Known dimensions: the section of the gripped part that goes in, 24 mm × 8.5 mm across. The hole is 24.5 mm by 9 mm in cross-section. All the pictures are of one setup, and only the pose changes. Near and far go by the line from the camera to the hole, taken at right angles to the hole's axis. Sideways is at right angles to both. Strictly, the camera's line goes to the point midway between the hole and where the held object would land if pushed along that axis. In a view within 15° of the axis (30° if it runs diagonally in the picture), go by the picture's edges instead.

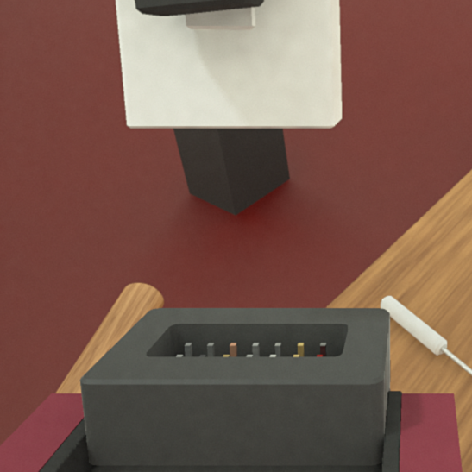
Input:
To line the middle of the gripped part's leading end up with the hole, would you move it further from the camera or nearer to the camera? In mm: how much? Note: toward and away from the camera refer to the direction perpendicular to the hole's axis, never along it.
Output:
0 mm
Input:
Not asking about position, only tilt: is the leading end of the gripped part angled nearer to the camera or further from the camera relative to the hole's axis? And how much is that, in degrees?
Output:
0 deg

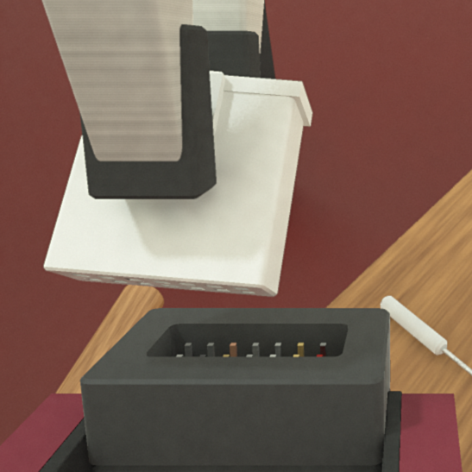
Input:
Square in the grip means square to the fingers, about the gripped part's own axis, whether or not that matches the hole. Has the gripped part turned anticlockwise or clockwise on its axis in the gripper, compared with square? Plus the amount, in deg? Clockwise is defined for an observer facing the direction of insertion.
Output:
clockwise, 1 deg
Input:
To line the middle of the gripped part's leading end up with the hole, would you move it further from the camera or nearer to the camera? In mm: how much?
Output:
further, 5 mm
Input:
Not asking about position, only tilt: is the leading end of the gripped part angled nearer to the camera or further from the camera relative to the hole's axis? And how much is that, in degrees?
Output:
nearer, 28 deg

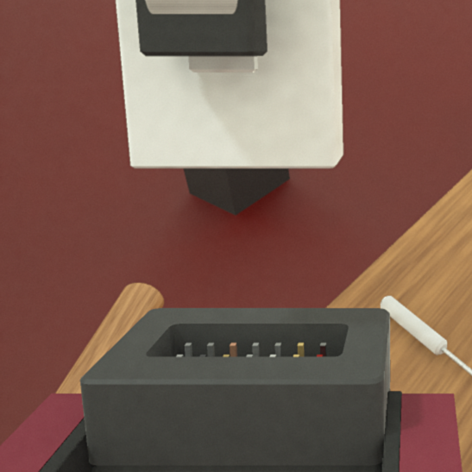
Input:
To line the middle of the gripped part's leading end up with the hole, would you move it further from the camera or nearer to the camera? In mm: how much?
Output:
0 mm
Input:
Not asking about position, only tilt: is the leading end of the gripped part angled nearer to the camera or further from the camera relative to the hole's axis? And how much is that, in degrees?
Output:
0 deg

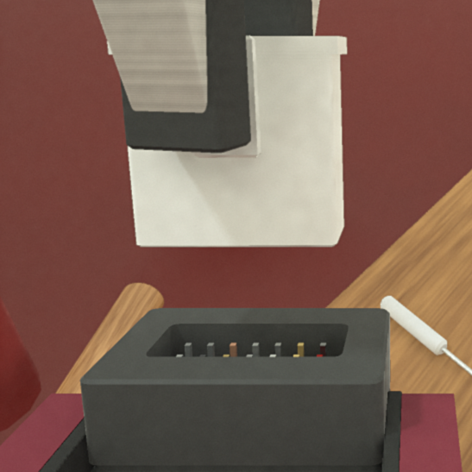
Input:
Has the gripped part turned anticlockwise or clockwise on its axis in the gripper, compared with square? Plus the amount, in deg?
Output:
anticlockwise, 14 deg
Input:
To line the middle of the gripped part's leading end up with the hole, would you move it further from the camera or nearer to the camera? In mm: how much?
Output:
0 mm
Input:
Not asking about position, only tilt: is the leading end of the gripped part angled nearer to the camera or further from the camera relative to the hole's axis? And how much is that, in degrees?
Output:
0 deg
